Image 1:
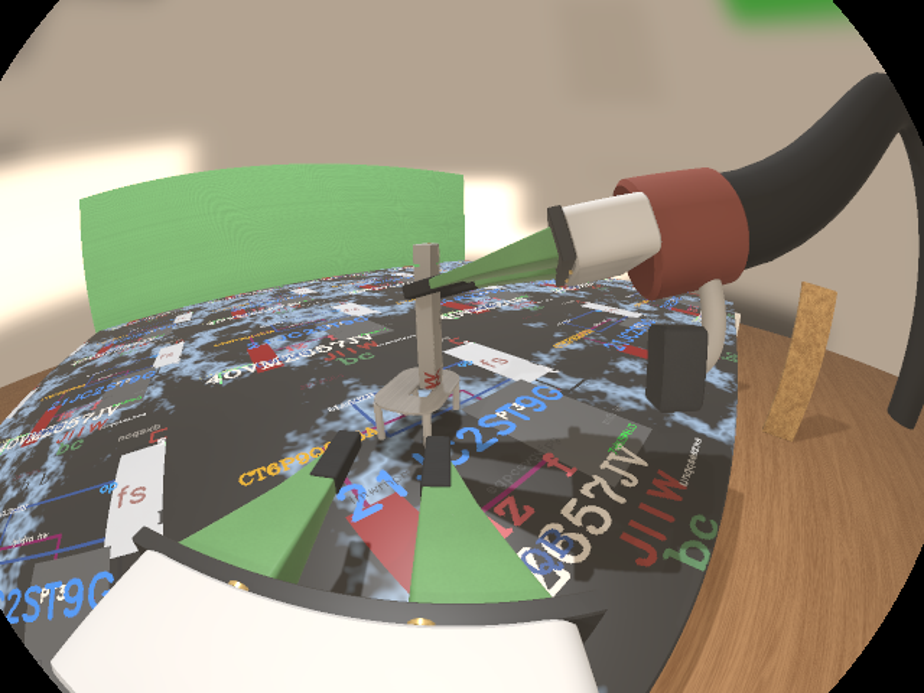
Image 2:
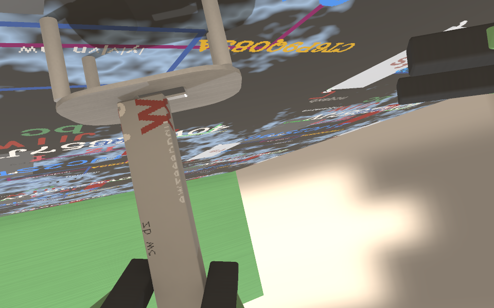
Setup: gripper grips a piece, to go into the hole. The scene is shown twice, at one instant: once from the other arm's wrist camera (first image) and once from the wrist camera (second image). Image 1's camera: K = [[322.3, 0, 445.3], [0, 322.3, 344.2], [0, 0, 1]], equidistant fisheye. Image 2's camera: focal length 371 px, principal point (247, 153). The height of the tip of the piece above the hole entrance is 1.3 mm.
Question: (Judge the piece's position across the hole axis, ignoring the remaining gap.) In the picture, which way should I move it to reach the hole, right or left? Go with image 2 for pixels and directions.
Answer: right
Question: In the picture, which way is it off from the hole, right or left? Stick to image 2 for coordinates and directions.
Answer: left
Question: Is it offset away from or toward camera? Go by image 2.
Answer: Toward
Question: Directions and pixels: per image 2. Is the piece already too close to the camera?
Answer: Yes
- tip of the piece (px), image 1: (431, 384)
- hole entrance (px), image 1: (422, 389)
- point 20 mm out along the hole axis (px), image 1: (420, 360)
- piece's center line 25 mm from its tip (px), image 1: (429, 348)
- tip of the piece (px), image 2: (143, 100)
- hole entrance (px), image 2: (162, 96)
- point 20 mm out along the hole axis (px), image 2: (174, 152)
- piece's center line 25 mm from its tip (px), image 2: (158, 174)
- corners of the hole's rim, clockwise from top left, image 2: (135, 96), (183, 87), (187, 95), (143, 105)
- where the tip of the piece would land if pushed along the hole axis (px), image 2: (142, 97)
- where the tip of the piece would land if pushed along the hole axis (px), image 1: (431, 386)
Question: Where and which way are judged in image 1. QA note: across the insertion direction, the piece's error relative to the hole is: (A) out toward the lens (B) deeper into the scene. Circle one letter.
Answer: B
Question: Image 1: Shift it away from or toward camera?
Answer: Toward
